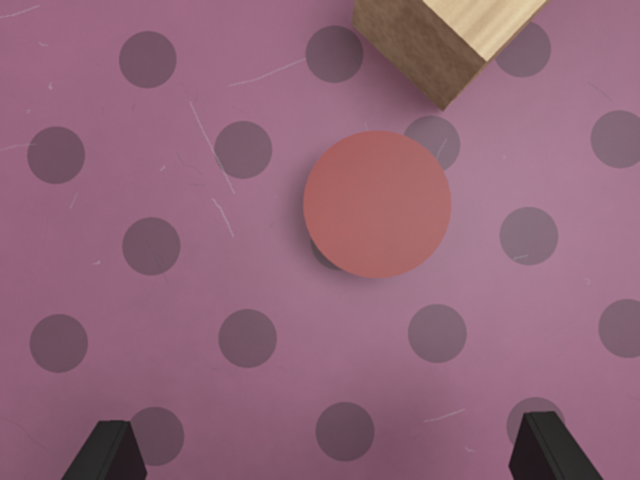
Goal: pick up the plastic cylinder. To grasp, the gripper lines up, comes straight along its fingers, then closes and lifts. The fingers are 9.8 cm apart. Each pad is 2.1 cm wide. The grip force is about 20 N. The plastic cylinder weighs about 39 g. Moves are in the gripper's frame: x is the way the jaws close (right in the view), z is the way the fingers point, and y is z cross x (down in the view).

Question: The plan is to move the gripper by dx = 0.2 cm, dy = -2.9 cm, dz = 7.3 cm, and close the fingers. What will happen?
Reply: It's held firmly, and lifts cleanly.

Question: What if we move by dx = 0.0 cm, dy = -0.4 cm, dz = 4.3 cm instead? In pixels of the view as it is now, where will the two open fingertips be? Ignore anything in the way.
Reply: (181, 326) and (467, 320)

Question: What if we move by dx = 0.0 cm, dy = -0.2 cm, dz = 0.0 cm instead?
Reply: (138, 443) and (516, 435)
